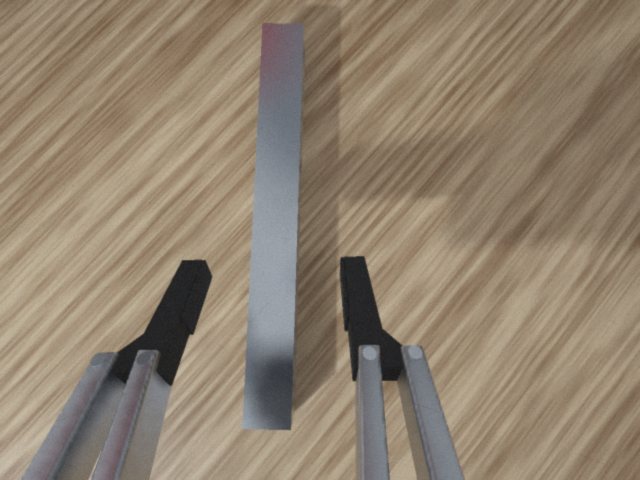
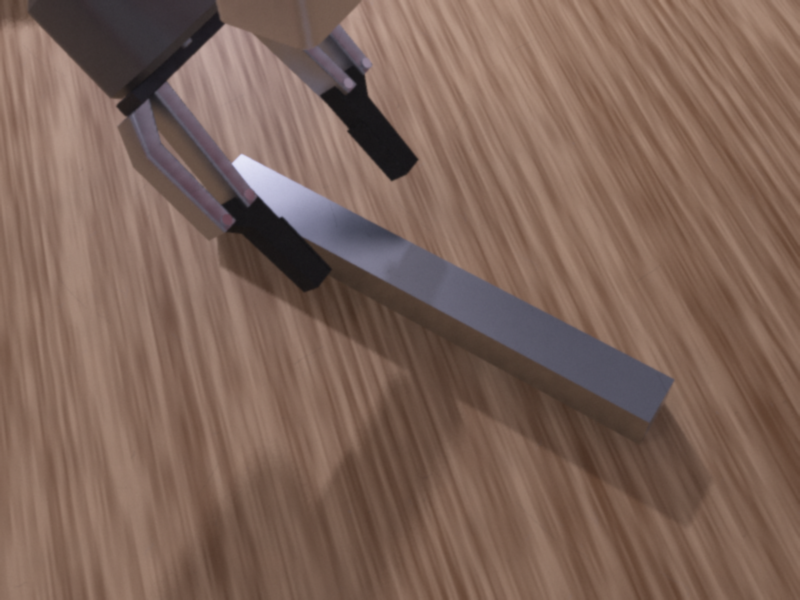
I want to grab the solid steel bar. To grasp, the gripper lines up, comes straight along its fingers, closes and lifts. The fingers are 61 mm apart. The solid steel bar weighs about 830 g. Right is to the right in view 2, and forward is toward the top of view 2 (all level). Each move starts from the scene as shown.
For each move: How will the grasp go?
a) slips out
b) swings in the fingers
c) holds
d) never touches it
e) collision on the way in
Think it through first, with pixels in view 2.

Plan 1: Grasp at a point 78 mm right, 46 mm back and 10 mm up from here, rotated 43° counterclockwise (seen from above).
Open fingertips: [532, 242] and [578, 364]
Their height above the table: 48 mm
Way in: clear.
Between the pads: nothing. They close 32 mm to the side of it.
Answer: d

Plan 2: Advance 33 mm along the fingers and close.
Open fingertips: [376, 326] and [445, 231]
Their height above the table: 17 mm
Way in: clear.
The fingers overlap it by 10 mm from their tips.
Width at the pads: 24 mm
Once gripped, the pads press on it head-on.
Weight: about 830 g
Center of mass: [427, 290]
The pads can hold that.
Answer: c

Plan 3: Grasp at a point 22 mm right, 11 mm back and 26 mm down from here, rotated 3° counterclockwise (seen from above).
Open fingertips: [378, 330] and [441, 234]
Their height above the table: 13 mm
Way in: clear.
The fingers overlap it by 17 mm from their tips.
Width at the pads: 25 mm
Once gripped, the pads press on it about 5° from head-on.
Weight: about 830 g
Center of mass: [427, 290]
The pads can hold that.
Answer: c

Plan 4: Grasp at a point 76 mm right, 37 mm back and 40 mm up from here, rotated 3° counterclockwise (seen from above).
Open fingertips: [526, 290] and [588, 181]
Their height above the table: 79 mm
Way in: clear.
Between the pads: nothing. They close 72 mm to the side of it.
Answer: d

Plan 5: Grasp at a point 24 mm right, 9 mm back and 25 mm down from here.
Open fingertips: [380, 324] and [449, 230]
Their height above the table: 13 mm
Way in: clear.
The fingers overlap it by 16 mm from their tips.
Width at the pads: 25 mm
Once gripped, the pads press on it head-on.
Weight: about 830 g
Center of mass: [427, 290]
The pads can hold that.
Answer: c

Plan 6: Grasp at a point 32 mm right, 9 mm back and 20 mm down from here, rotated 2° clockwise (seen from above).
Open fingertips: [396, 315] and [469, 223]
Their height above the table: 19 mm
Way in: clear.
The fingers overlap it by 7 mm from their tips.
Width at the pads: 24 mm
Once gripped, the pads press on it head-on.
Weight: about 830 g
Center of mass: [427, 290]
The pads can hold that.
Answer: c
